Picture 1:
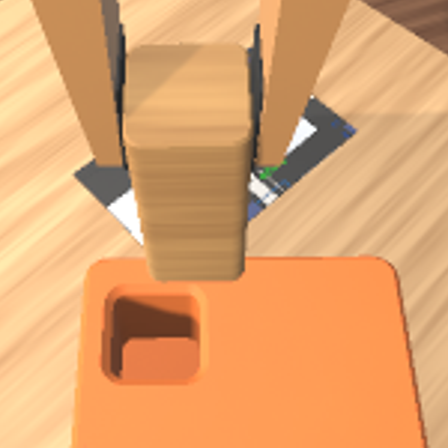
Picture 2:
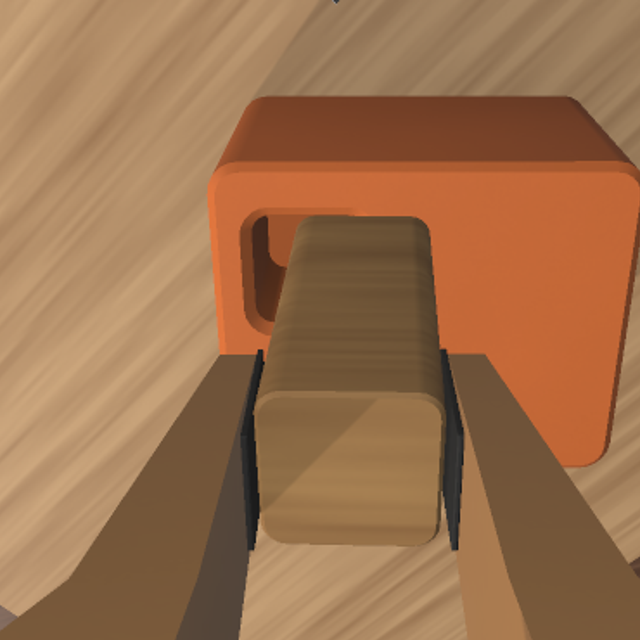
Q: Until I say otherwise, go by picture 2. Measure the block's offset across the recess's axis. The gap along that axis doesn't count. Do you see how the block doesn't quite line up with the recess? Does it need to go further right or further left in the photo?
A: It needs to go further left.
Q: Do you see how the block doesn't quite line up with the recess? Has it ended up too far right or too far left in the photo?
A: It's ended up too far right.
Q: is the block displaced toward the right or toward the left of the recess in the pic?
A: toward the right
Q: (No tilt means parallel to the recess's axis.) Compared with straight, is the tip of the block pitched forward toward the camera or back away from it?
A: The tip is pitched forward toward the camera.
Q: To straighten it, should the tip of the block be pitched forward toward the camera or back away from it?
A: The tip should be pitched back away from the camera.
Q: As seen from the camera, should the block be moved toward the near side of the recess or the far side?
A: far
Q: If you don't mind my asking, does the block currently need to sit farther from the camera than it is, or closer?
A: farther
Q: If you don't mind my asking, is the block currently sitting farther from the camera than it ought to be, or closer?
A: closer
